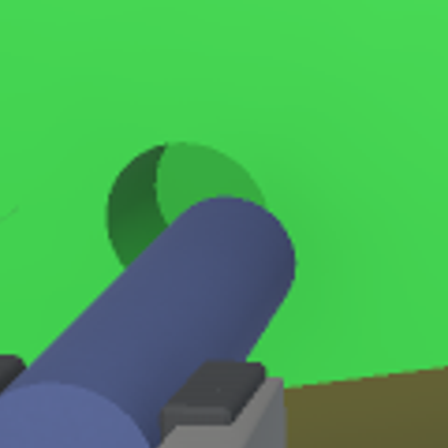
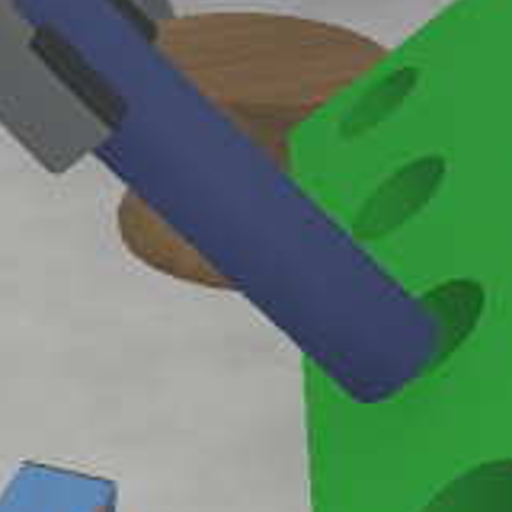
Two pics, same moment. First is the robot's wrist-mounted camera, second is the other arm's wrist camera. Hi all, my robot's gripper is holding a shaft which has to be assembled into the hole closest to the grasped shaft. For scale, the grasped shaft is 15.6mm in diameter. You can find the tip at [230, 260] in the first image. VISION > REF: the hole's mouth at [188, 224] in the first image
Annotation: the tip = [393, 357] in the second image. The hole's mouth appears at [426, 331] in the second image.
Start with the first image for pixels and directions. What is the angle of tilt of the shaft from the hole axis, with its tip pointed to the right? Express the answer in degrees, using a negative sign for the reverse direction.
-2

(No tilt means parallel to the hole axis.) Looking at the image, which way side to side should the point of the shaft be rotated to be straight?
Right

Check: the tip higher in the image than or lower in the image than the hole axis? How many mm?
Lower, 4 mm

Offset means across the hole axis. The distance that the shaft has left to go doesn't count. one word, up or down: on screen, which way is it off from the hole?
down

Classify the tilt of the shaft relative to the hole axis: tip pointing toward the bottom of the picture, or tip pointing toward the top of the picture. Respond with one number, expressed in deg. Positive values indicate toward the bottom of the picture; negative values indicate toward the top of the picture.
-1

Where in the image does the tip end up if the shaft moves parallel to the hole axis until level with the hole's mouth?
[234, 256]

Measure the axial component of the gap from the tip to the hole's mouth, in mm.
2 mm

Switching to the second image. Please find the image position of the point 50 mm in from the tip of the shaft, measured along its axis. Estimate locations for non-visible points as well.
[137, 113]

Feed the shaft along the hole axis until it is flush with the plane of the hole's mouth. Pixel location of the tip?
[403, 367]

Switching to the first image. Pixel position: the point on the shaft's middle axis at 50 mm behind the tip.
[124, 392]

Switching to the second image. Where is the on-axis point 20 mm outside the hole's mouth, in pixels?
[332, 232]

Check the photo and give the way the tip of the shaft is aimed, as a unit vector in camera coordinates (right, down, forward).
[0.71, 0.67, 0.22]

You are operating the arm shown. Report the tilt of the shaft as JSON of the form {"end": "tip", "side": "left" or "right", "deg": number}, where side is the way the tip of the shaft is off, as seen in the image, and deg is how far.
{"end": "tip", "side": "right", "deg": 2}

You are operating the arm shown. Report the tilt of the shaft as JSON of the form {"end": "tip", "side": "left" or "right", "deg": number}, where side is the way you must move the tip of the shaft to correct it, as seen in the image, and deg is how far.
{"end": "tip", "side": "left", "deg": 2}

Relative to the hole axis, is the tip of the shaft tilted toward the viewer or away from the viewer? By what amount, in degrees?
Away, 1°

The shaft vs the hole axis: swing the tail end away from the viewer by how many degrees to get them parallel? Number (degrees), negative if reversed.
+1
